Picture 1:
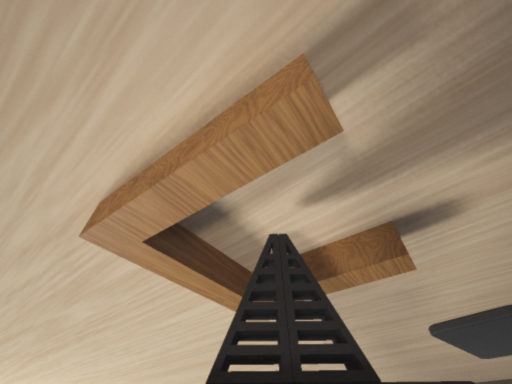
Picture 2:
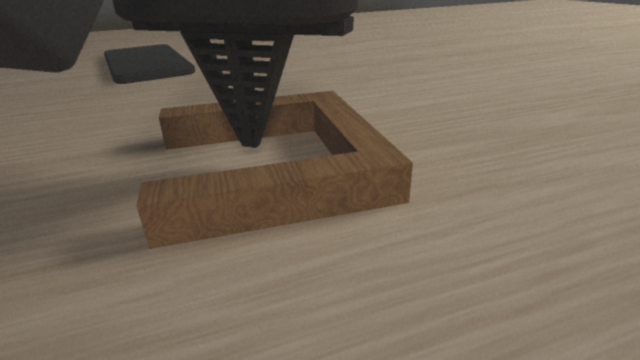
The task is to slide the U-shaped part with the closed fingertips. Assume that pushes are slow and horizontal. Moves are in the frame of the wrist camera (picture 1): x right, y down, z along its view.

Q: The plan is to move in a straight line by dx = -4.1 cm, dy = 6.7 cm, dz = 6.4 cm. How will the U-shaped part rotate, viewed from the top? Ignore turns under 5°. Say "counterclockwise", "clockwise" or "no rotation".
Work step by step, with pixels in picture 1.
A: The push goes from (277, 236) to (214, 312).
In picture 1, it goes mostly down.
The center of mass is at (243, 245).
The push's line passes right of the center of mass.
Pushing down, right of the center of mass, turns it clockwise.
Answer: clockwise
